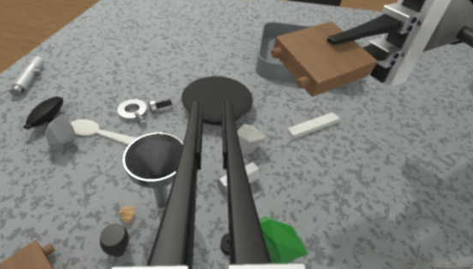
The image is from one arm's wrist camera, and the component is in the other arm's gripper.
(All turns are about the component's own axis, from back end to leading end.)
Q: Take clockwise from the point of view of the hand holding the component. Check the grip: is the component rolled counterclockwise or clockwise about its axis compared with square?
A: Counterclockwise

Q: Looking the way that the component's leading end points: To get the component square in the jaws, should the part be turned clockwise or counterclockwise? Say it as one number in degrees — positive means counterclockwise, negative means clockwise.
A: -11
